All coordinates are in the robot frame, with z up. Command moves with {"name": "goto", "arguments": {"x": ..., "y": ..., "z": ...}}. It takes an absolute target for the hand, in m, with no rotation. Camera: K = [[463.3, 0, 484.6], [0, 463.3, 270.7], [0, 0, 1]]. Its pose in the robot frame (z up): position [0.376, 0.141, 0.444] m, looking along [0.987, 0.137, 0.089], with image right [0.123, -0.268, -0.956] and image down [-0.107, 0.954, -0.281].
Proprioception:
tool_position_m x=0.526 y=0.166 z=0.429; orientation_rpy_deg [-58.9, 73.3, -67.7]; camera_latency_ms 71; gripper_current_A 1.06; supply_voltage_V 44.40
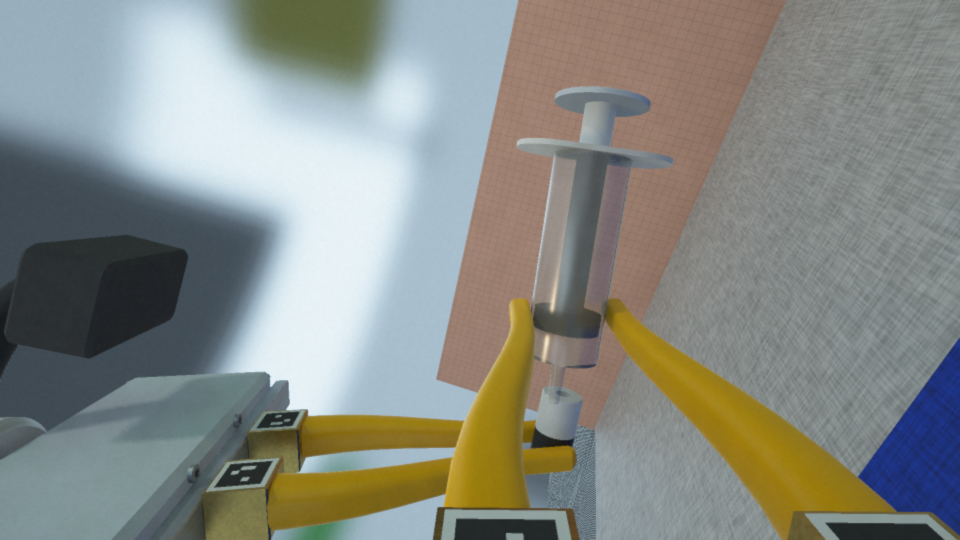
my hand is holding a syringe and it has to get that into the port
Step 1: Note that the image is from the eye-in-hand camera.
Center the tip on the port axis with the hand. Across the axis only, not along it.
{"name": "goto", "arguments": {"x": 0.541, "y": 0.166, "z": 0.425}}

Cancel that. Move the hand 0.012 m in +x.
{"name": "goto", "arguments": {"x": 0.538, "y": 0.166, "z": 0.429}}
